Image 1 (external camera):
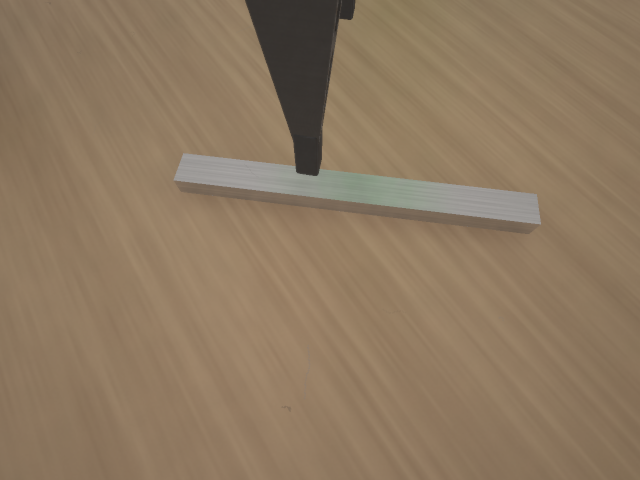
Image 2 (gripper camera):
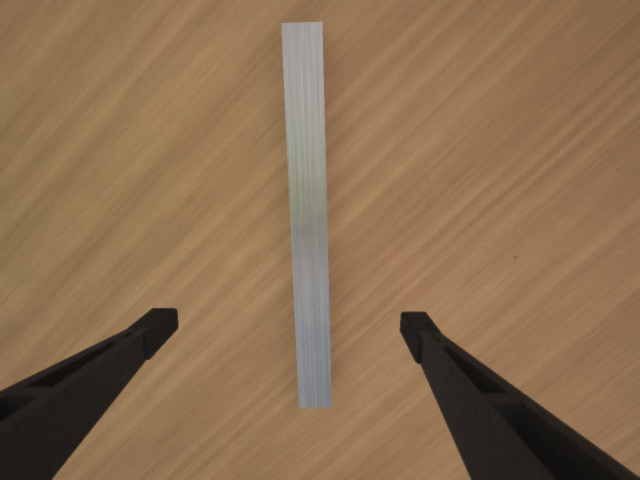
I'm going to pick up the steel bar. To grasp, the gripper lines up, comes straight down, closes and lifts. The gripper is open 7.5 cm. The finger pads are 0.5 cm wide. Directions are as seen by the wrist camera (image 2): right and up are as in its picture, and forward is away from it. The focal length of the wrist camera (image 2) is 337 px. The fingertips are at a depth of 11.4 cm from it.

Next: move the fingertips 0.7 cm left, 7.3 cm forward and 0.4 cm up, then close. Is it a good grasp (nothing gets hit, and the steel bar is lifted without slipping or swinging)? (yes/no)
yes

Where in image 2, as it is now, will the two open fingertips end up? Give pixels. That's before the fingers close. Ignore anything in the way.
(220, 280) and (356, 282)

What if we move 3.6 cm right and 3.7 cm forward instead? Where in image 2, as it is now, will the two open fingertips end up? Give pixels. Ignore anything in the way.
(293, 299) and (460, 301)

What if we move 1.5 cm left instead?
(133, 318) and (354, 321)
